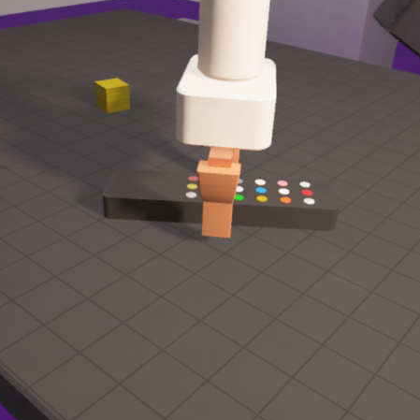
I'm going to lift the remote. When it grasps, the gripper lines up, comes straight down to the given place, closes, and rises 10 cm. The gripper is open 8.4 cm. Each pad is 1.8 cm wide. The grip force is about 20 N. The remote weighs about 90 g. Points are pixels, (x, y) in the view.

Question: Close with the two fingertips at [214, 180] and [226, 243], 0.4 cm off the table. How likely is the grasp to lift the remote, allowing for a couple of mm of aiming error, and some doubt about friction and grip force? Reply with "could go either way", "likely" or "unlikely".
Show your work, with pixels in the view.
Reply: Way in: clear.
The fingers overlap it by 1.3 cm from their tips.
Width at the pads: 4.3 cm
Once gripped, the pads press on it about 5° from head-on.
Weight: about 90 g
Center of mass: [220, 198], 0.1 cm horizontally from the middle of where it's gripped
The pads can hold that.
Answer: likely
